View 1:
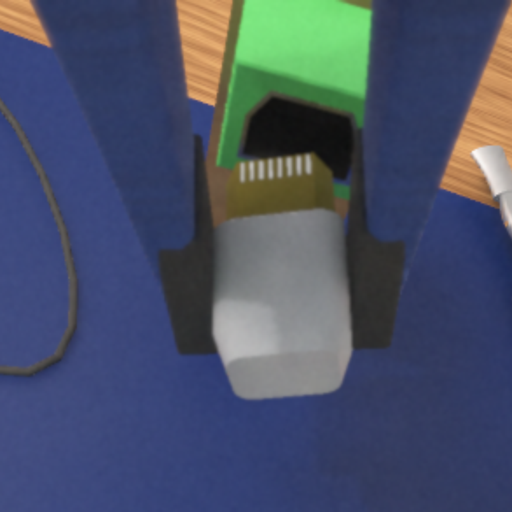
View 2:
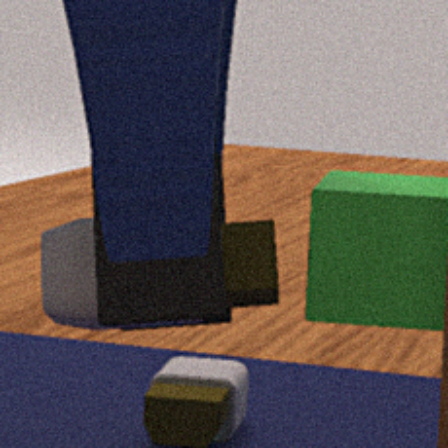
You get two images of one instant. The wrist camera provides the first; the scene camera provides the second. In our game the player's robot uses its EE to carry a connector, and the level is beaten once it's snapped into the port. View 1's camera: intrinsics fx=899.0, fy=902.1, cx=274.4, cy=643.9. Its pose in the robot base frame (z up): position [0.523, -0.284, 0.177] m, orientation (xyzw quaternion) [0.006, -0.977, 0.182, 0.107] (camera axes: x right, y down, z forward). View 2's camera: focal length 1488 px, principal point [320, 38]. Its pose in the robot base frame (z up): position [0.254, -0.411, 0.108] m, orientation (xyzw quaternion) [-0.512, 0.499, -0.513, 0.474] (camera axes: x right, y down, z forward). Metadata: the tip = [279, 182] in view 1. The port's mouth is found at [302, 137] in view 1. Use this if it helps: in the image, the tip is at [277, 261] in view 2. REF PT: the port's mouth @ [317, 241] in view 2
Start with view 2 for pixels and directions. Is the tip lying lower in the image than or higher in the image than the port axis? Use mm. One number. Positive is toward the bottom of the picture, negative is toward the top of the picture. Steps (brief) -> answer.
Tip at [277, 261], port at [317, 241]
Gap along the axis ≈ 6.6 mm
Pushed straight in, it lands at [317, 264]
Its miss has a component of 22.7 px toward the bottom of the picture
Scale that way ≈ 6.28 px/mm
Offset = 22.7 / 6.28 = 3.6 mm
Final answer: 3.6

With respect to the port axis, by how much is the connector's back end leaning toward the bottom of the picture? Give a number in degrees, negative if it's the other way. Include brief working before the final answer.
Tip at [277, 261]
30 mm back along its center line: [91, 275]
If it were straight, that would be at [96, 248]
The difference has a component of 26.4 px toward the bottom of the picture
At about 6.23 px/mm, that's 26.4 / 6.23 = 4.2 mm
Its back end leans asin(4.2 / 30) = 8° that way, so its tip points toward the top of the picture
Final answer: 8

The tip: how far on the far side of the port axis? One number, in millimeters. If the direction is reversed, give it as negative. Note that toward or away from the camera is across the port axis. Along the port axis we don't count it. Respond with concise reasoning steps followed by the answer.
View 2: tip at [277, 261], port at [317, 241]
View 1: tip at [279, 182], port at [302, 137]
Let g be the gap along the axis, d the offset away from view 2's camera, and s the offset downward in view 2
s ≈ 3.6 mm
In view 2 it looks 6.2 mm out along the axis: 1.0 g - 0.1 d = 6.2
In view 1 it looks -3.1 mm across the axis (right is positive): -1.0 d + 0.03 s = -3.1
Solving: g = 6.5 mm, d = 3.2 mm
Final answer: 3.2

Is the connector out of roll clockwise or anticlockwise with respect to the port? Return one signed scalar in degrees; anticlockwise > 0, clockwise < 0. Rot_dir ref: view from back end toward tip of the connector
19

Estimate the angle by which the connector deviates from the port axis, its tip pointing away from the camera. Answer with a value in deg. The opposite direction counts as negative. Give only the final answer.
7

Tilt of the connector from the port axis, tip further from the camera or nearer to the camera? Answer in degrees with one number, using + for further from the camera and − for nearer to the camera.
7

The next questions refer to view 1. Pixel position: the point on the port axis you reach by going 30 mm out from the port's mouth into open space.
[286, 273]

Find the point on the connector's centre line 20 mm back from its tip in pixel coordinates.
[282, 284]

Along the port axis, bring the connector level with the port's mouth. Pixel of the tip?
[282, 154]

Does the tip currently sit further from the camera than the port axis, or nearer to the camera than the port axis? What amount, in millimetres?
3.8 mm further

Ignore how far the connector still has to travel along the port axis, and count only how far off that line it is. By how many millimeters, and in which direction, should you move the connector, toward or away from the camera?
3.8 mm toward the camera
